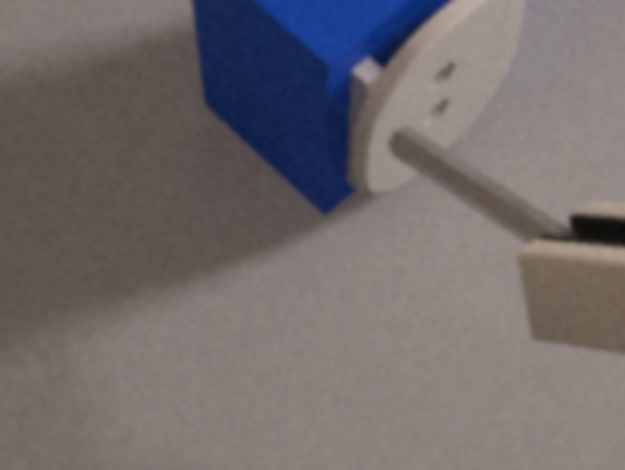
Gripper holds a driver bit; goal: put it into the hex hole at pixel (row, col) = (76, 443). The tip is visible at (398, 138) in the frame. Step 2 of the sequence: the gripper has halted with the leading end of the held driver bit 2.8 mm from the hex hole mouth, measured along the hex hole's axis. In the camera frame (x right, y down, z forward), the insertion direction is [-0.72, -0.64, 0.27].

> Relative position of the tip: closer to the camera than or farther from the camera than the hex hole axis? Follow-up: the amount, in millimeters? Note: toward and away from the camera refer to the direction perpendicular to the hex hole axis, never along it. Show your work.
Tip at (398, 138), hex hole at (443, 76)
Gap along the axis ≈ 2.8 mm
Pushed straight in, it lands at (383, 125)
Its miss has a component of 12.5 px closer to the camera
Scale that way ≈ 2.43 px/mm
Offset = 12.5 / 2.43 = 5.1 mm
=> Closer, 5.1 mm
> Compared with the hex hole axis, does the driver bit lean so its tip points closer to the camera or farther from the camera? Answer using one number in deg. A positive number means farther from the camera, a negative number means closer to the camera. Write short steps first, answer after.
If it were straight, the driver bit would be seen about 71° from end-on
It's seen about 57° from end-on
Its back end leans 71 - 57 = 14° closer to the camera, so its tip points farther from the camera
=> 14
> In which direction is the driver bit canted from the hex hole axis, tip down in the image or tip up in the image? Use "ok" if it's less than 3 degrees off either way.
Down
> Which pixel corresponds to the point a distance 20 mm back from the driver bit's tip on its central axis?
(510, 211)
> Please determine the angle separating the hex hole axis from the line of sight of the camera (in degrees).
71 degrees
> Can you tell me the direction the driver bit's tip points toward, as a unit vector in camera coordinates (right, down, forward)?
[-0.72, -0.49, 0.50]
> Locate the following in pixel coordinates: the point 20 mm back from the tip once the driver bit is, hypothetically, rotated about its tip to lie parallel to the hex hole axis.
(508, 236)
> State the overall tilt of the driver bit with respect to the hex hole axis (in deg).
16 degrees
